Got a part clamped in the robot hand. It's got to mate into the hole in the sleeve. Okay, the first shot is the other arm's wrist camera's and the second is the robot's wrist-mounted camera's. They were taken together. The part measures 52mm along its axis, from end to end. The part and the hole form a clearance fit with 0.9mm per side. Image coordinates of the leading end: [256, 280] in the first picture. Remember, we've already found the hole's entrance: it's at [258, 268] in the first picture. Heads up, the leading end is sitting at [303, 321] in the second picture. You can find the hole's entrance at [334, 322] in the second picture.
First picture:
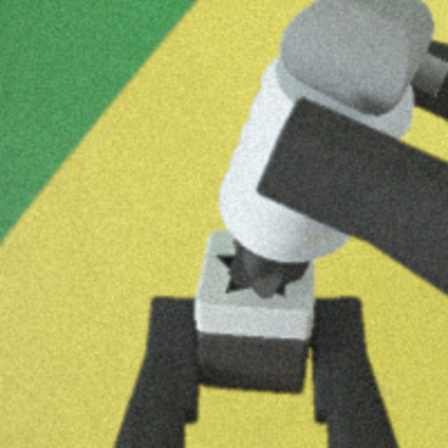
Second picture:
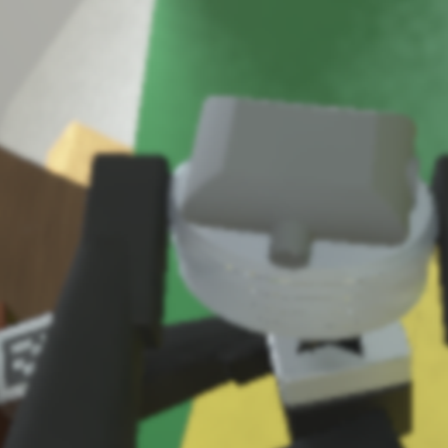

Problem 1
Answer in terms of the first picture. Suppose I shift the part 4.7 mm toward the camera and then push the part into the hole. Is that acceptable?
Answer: No. That move goes the wrong way. Tilt the part's tail end 18 degrees left, pivoting on its leading end. Roll it 18 degrees counterclockwise, as seen from its tail end. Move the part 4.7 mm away from the camera. Then push it straight in.
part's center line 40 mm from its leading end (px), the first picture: [350, 74]
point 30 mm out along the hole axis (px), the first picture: [263, 116]
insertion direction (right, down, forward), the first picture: [-0.02, 0.89, 0.45]
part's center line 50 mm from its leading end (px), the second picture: [301, 151]
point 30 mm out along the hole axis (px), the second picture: [320, 182]
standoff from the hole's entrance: 1.4 mm
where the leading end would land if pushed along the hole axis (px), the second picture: [303, 327]
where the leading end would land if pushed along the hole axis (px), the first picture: [256, 286]
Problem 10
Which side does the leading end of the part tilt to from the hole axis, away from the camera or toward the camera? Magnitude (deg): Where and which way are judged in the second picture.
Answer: away, 17 degrees
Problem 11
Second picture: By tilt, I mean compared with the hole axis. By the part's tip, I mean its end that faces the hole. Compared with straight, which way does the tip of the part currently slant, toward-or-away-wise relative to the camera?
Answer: Away from the camera
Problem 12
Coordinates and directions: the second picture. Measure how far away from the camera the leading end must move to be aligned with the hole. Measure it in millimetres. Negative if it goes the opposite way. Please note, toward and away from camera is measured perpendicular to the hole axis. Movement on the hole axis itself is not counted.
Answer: +0.4
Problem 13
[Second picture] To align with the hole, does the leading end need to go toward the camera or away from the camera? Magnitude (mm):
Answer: away, 0.4 mm
